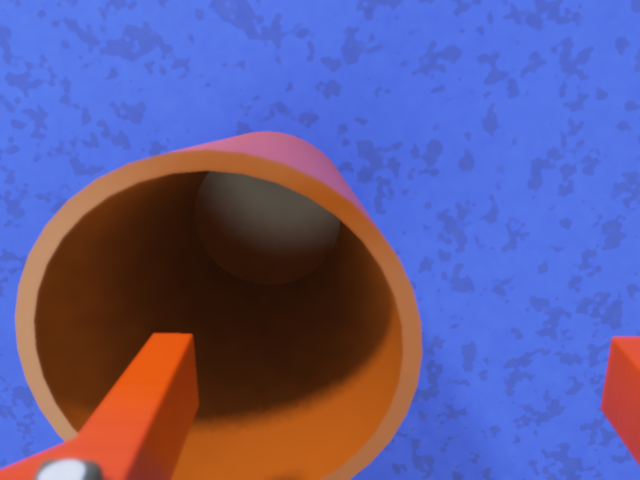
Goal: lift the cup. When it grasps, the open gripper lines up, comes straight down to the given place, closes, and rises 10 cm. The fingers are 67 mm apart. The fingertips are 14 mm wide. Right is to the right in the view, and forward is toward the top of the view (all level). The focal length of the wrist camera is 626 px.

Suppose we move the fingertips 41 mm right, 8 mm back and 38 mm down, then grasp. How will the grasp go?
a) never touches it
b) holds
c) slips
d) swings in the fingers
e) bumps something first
e
